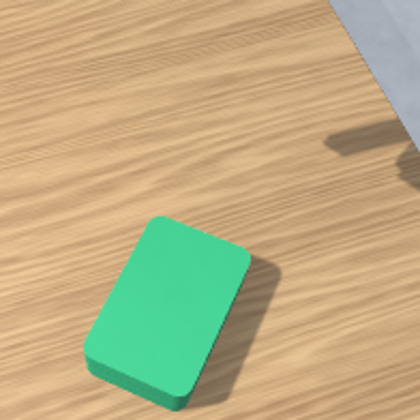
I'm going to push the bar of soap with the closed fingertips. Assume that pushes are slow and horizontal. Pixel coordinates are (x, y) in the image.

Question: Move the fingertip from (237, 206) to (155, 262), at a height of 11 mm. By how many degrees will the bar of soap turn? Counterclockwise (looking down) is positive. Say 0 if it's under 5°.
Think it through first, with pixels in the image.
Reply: In the image, it goes mostly left.
The center of mass is at (167, 311).
The push's line passes above the center of mass.
Pushing left, above the center of mass, turns it counterclockwise.
Answer: 15
